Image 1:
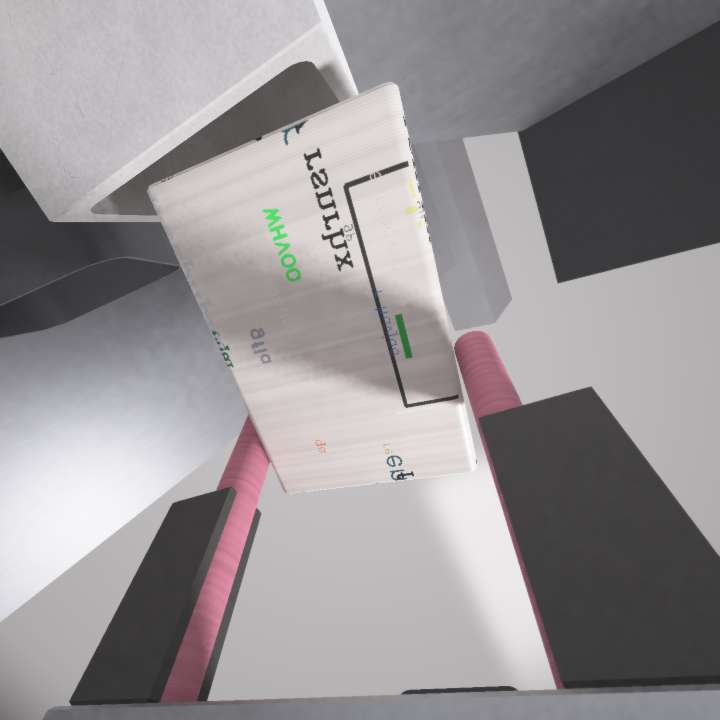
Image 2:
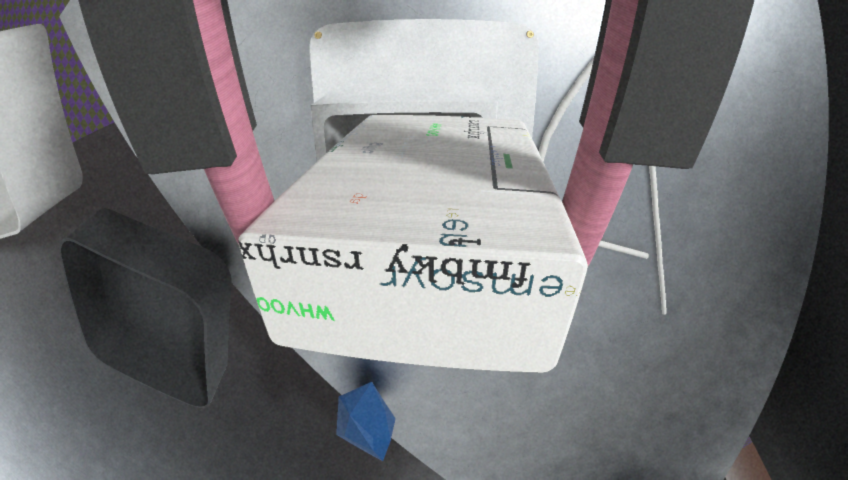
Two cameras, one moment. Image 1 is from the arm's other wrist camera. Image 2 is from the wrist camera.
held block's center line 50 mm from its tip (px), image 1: (343, 348)
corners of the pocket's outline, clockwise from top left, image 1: (82, 213), (307, 53), (343, 106), (170, 216)
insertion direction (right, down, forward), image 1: [-0.41, -0.87, -0.28]
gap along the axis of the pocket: 6.2 mm
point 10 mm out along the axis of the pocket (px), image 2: (403, 160)
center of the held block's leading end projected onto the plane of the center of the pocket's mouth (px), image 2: (443, 146)
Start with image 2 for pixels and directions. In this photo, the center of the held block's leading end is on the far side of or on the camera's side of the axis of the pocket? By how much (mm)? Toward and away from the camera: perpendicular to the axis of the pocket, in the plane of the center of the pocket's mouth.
camera's side, 1.6 mm
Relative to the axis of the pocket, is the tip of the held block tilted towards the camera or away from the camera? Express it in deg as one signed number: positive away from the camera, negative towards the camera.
-0.4
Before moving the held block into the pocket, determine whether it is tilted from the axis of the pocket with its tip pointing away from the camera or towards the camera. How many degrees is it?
towards, 0.4°
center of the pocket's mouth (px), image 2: (404, 151)
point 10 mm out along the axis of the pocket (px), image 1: (240, 198)
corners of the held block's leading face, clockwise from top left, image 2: (368, 116), (523, 122), (516, 187), (372, 180)
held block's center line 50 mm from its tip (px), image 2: (428, 212)
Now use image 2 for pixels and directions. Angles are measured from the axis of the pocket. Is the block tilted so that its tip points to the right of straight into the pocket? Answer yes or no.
yes
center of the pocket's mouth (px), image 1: (219, 157)
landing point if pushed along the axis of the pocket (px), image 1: (266, 121)
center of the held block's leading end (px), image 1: (279, 150)
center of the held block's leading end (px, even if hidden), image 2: (444, 151)
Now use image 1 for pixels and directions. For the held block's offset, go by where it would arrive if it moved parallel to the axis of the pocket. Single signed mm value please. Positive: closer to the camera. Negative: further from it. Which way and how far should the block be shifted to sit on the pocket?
-6.9
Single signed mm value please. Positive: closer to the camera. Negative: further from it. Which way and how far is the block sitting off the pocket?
6.9
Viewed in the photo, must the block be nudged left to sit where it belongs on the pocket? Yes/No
Yes
